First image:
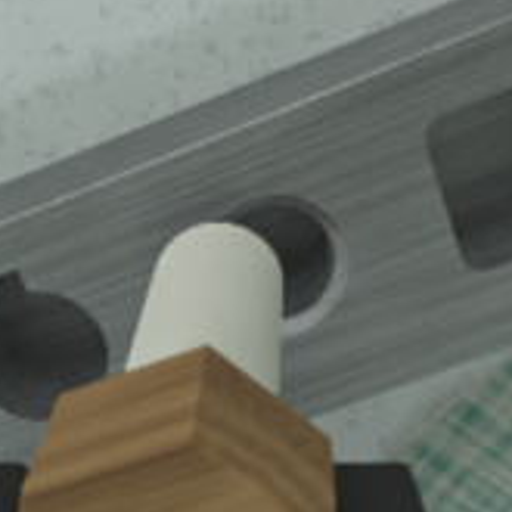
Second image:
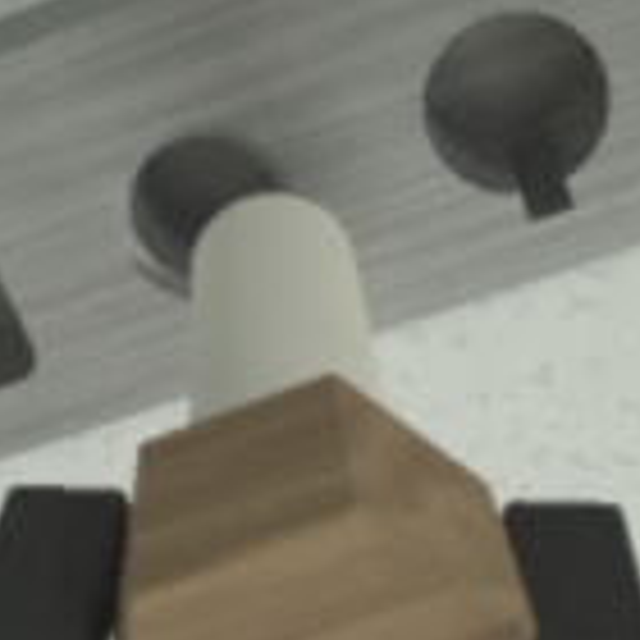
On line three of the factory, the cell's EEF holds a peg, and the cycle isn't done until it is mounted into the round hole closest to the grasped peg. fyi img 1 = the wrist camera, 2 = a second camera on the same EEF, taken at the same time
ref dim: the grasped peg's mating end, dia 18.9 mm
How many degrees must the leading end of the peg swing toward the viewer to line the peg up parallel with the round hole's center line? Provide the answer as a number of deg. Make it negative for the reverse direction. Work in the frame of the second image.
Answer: +1.4
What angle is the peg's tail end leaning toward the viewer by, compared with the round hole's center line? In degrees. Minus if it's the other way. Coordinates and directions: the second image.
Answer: +1.4
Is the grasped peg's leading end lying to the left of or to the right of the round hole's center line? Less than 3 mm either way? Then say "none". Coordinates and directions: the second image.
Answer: Right
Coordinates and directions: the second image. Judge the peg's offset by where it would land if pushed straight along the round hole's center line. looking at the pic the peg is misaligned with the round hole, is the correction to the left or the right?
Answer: to the left
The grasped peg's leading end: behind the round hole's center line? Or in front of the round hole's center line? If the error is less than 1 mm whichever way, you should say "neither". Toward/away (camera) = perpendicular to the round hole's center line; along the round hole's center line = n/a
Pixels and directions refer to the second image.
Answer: neither
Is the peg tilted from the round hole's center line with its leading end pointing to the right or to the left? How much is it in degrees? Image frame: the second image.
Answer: 4.7° left
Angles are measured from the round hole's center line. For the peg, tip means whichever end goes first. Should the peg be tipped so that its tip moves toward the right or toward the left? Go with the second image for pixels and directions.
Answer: Its tip should move toward the right.
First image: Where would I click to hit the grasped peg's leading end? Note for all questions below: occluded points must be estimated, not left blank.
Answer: (218, 285)
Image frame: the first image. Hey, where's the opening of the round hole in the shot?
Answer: (275, 267)
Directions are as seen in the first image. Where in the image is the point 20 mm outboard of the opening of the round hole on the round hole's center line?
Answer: (284, 311)
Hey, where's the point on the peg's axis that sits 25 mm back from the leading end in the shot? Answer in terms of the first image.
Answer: (207, 349)
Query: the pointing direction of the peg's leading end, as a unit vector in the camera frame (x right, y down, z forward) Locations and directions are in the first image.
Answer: [0.09, -0.45, 0.89]
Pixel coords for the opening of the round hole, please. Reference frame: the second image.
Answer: (204, 215)
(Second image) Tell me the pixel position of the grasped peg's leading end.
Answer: (273, 271)
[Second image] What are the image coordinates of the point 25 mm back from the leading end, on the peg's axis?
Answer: (282, 359)
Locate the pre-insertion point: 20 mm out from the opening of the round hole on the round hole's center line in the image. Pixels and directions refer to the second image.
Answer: (188, 275)
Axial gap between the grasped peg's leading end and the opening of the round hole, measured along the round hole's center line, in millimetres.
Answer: 13.7 mm
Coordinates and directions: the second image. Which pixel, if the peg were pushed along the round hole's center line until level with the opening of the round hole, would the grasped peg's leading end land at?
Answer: (279, 230)
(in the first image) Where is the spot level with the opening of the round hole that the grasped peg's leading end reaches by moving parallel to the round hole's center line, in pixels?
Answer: (215, 256)
